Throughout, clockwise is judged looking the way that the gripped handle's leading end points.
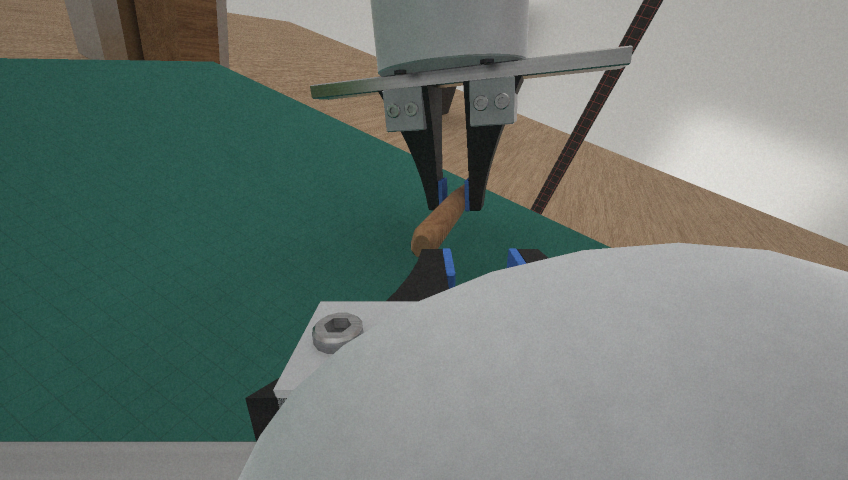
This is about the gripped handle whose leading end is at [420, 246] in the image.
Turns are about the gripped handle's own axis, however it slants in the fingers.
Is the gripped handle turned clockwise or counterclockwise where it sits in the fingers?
Counterclockwise
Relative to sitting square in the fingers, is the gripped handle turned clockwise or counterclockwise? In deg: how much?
20 degrees counterclockwise
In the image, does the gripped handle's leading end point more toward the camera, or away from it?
Toward
